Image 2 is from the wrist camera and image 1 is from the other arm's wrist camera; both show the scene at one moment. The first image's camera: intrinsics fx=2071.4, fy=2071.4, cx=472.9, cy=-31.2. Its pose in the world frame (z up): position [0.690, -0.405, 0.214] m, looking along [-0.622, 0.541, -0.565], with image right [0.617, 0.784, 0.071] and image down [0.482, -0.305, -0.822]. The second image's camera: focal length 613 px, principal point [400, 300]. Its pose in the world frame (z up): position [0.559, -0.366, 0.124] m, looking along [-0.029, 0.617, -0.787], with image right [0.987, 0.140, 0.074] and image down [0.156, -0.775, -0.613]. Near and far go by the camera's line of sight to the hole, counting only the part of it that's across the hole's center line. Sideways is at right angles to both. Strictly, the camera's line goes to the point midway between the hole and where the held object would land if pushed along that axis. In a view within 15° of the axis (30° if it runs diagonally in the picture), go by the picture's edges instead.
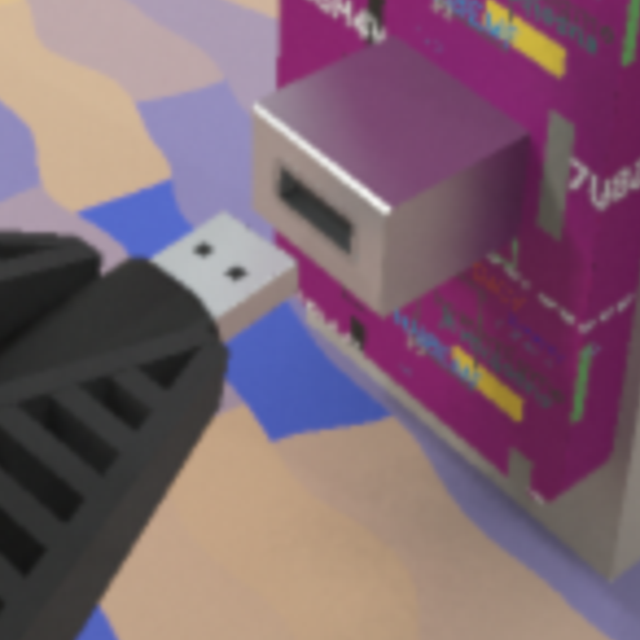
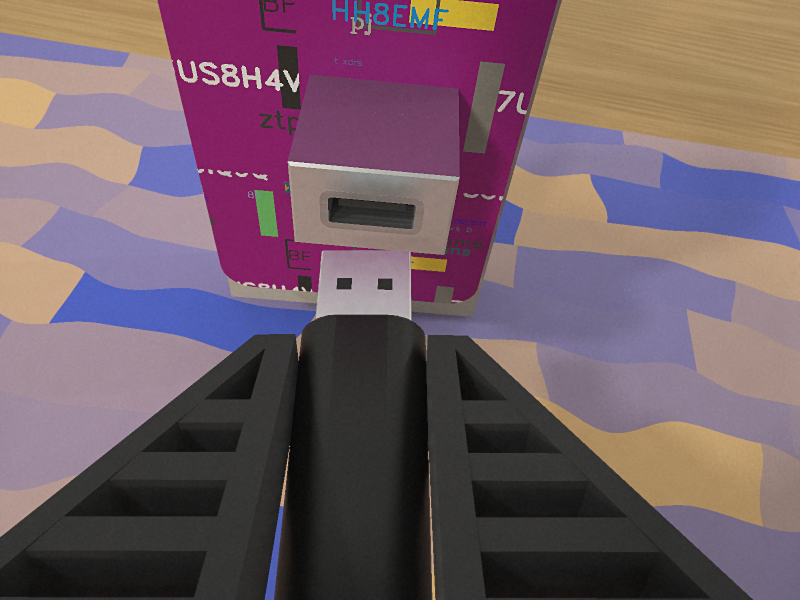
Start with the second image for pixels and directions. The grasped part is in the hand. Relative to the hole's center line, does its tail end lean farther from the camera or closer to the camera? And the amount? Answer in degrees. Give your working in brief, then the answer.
Tip at [366, 259]
30 mm back along its center line: [358, 475]
If it were straight, that would be at [342, 467]
The difference has a component of 7.3 px farther from the camera
At about 3.61 px/mm, that's 7.3 / 3.61 = 2.0 mm
Its tail end leans asin(2.0 / 30) = 4° that way, so its tip points closer to the camera
Answer: Farther, 4°

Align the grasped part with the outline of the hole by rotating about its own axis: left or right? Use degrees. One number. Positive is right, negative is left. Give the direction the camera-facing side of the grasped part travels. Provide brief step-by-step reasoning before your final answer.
Across its tip, its midline runs from [323, 259] to [410, 259]
Matched to the hole, that would run from [322, 257] to [410, 261]
So it's rolled about 4° left
Answer: +4

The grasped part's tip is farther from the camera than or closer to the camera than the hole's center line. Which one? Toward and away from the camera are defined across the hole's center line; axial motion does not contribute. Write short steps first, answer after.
The second image: tip at [366, 259], hole at [371, 213]
The first image: tip at [262, 250], hole at [315, 210]
Let g be the gap along the axis, d the offset away from the second image's camera, and s the offset to the right in the second image
s ≈ 0.1 mm
In the second image it looks 6.3 mm out along the axis: 0.7 g + 0.72 d = 6.3
In the first image it looks 1.1 mm across the axis (down is positive): 0.62 d + 0.79 s = 1.1
Solving: g = 7.3 mm, d = 1.6 mm
Answer: Farther
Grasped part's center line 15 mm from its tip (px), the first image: [153, 323]
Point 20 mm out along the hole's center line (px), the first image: [167, 290]
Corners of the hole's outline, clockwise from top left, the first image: [280, 164], [352, 223], [351, 256], [279, 198]
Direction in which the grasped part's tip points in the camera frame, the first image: [0.69, -0.43, 0.58]
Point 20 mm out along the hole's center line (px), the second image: [358, 327]
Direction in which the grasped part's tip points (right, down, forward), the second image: [0.00, -0.83, 0.56]
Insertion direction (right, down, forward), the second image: [0.05, -0.79, 0.62]
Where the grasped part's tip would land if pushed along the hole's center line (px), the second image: [371, 221]
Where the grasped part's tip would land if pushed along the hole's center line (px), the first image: [314, 221]

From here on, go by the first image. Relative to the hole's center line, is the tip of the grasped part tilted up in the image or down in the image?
Up

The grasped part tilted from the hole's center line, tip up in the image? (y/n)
Yes
